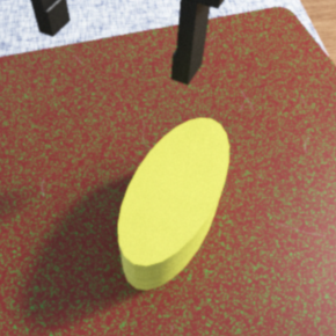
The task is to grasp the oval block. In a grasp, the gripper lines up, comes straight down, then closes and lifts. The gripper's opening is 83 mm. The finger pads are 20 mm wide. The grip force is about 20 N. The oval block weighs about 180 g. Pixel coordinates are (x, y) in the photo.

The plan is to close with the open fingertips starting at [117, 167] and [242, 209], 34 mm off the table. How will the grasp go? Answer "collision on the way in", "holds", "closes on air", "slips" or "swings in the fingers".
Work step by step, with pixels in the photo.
Way in: clear.
The fingers overlap it by 7 mm from their tips.
Width at the pads: 51 mm
Once gripped, the pads press on it head-on.
Weight: about 180 g
Center of mass: [174, 201], 2 mm horizontally from the middle of where it's gripped
The pads can hold that.
Answer: holds
